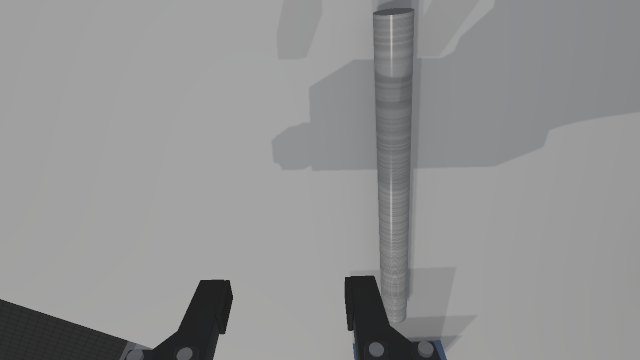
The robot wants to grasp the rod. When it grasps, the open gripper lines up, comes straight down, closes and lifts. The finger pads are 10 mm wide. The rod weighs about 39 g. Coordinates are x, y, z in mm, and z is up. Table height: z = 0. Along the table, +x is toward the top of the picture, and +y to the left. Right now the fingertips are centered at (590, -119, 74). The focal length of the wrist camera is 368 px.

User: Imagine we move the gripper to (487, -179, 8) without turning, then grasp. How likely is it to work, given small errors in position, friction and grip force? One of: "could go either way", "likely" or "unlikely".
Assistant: likely

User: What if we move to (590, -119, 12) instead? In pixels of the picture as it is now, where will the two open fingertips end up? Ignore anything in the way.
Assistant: (253, 198) and (335, 196)

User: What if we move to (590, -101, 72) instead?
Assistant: (187, 285) and (298, 282)
